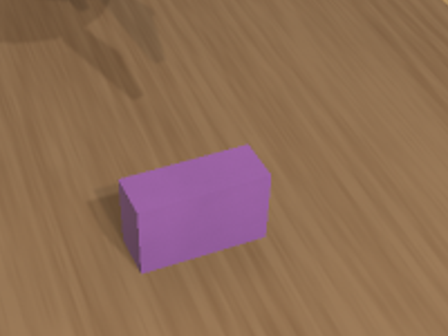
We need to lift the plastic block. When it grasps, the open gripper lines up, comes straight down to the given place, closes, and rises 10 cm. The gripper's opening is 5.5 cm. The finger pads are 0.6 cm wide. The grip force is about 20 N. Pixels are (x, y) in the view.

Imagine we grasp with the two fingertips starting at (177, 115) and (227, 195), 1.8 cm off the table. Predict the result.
A finger hits the plastic block on the way in.
